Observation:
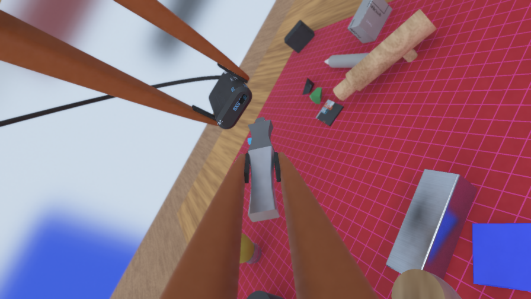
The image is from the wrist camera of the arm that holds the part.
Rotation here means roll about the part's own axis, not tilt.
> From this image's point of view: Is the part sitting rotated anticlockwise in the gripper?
yes
